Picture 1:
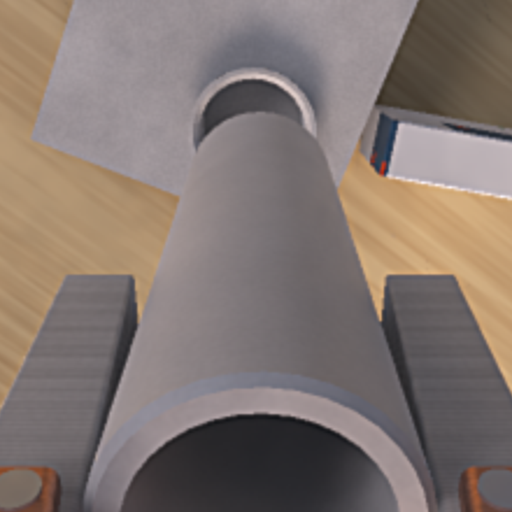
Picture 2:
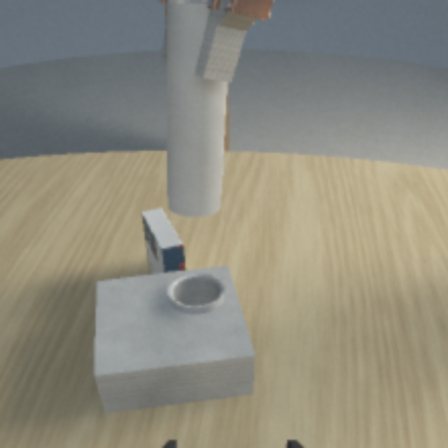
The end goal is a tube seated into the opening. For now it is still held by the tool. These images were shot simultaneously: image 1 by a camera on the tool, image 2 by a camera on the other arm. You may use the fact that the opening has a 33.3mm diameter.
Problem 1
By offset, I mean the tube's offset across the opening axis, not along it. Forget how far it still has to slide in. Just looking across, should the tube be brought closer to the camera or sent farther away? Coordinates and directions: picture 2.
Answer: closer
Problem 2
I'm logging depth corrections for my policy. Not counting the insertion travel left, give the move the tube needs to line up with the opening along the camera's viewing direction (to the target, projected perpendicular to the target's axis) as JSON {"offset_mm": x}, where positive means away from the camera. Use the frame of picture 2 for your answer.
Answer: {"offset_mm": -3}
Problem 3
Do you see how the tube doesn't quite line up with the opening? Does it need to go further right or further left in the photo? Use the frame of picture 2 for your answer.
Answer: It needs to go further left.
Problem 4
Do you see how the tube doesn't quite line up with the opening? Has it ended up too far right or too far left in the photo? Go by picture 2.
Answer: It's ended up too far right.
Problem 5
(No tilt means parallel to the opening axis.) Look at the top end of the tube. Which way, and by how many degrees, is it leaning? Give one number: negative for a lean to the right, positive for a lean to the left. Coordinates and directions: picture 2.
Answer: -4°
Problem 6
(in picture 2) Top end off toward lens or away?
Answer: away
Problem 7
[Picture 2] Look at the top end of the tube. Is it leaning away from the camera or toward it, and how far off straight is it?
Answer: Away from the camera, 2 degrees
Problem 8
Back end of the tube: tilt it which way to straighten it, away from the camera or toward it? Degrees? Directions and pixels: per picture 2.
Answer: Toward the camera, 2°
